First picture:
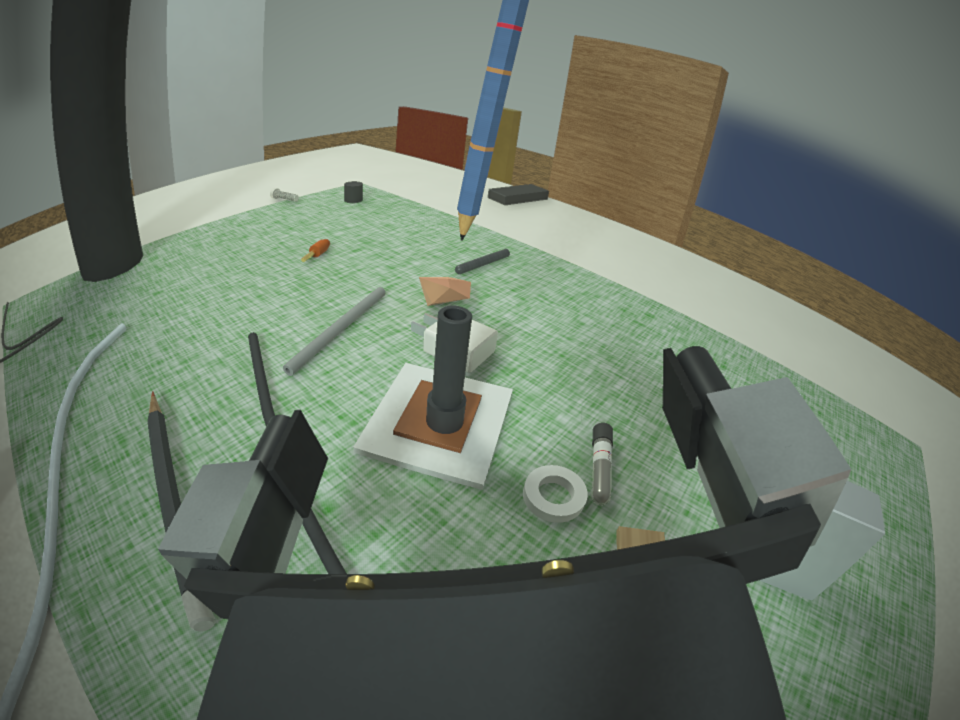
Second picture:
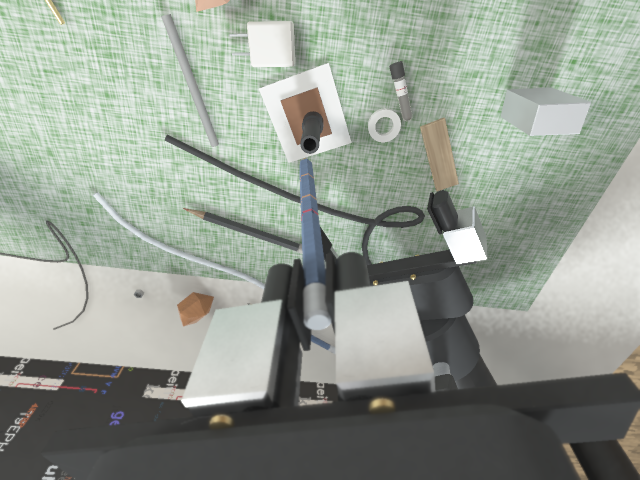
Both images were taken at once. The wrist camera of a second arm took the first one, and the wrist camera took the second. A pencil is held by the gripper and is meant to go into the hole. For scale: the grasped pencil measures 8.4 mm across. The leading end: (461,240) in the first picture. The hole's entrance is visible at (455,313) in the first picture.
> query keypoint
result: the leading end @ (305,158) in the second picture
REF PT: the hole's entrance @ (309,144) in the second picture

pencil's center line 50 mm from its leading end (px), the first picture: (490,109)
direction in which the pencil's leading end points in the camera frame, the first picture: [-0.20, 0.77, 0.60]
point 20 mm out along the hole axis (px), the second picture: (308,154)
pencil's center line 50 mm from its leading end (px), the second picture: (307,190)
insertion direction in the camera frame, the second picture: [0.02, -0.56, 0.83]
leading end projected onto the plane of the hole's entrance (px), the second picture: (307,142)
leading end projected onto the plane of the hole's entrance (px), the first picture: (454,311)
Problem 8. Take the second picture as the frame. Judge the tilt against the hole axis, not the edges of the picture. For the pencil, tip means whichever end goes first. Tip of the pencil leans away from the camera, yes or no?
Yes
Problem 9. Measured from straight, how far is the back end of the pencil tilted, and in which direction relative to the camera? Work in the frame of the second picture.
2°, toward the camera
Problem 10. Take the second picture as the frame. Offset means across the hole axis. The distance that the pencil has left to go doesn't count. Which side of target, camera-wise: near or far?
Near.
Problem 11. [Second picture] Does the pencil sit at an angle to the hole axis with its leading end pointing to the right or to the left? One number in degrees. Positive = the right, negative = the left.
-5
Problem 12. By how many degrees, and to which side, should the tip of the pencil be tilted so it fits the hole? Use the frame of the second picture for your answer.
5° to the right
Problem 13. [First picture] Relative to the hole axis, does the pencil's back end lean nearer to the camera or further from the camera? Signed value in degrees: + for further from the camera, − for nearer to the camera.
-1
